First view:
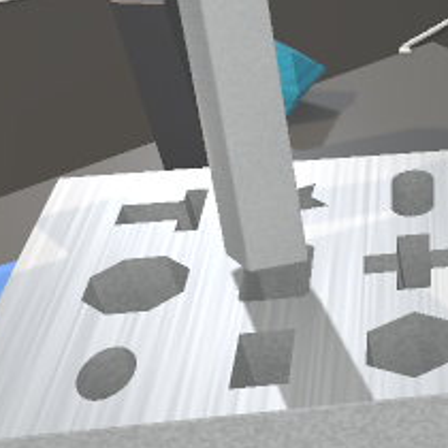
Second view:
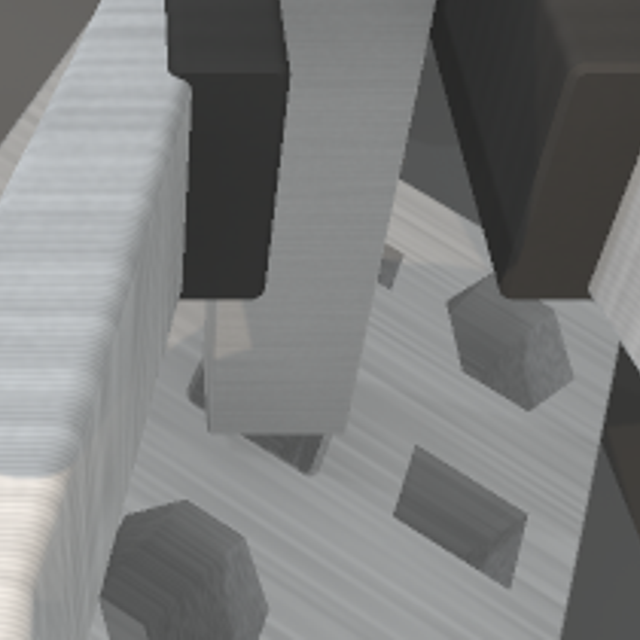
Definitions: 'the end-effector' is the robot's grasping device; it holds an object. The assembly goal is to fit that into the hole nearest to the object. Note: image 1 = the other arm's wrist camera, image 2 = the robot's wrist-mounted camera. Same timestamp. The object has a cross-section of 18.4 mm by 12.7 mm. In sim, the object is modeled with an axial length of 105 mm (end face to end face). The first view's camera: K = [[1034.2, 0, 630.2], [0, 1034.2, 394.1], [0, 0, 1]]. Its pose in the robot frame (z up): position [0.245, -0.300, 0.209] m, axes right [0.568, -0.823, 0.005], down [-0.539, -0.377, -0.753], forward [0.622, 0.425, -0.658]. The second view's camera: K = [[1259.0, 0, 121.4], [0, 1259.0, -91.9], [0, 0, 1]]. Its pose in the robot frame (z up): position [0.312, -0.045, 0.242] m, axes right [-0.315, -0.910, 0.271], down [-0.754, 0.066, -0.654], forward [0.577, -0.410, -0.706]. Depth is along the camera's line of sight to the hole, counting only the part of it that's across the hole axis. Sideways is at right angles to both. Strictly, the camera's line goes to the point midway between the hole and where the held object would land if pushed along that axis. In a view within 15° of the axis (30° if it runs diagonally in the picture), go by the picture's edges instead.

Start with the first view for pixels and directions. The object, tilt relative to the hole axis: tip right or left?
left
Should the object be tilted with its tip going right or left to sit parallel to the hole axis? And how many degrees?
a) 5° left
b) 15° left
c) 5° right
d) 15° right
c
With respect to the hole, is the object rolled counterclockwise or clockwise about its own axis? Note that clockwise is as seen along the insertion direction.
counterclockwise
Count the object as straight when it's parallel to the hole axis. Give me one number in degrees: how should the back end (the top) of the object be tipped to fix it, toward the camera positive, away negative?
+17°
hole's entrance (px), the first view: [277, 272]
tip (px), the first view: [267, 260]
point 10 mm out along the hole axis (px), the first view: [266, 233]
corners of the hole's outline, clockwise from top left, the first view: [251, 251], [310, 246], [304, 294], [241, 299]
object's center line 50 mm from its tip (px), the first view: [224, 14]
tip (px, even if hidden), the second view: [271, 393]
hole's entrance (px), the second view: [267, 393]
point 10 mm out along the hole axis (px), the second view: [294, 365]
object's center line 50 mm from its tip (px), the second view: [305, 148]
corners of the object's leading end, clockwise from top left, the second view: [208, 356], [328, 356], [339, 432], [212, 432]
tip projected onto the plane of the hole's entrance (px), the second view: [263, 402]
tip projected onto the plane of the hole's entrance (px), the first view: [270, 272]
